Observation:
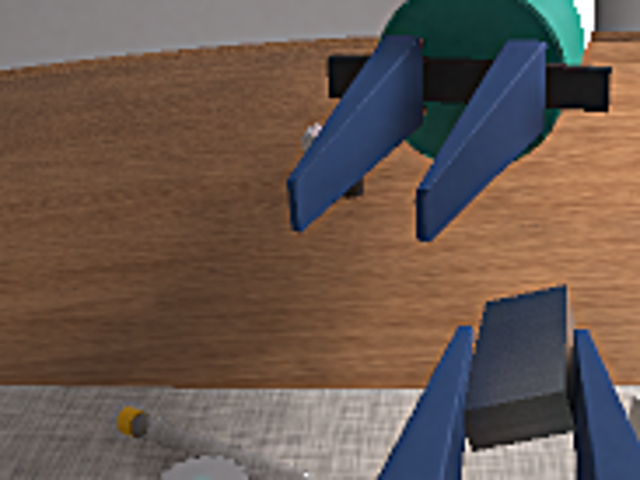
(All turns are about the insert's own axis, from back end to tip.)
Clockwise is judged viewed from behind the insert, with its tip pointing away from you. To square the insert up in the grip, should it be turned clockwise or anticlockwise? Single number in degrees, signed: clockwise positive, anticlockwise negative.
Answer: 16
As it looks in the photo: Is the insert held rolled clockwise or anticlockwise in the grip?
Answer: anticlockwise
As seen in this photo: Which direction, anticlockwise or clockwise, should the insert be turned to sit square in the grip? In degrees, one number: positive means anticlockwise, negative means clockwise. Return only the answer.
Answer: -16
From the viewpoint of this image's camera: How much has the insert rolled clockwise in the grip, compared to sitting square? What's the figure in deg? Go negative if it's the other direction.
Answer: -16
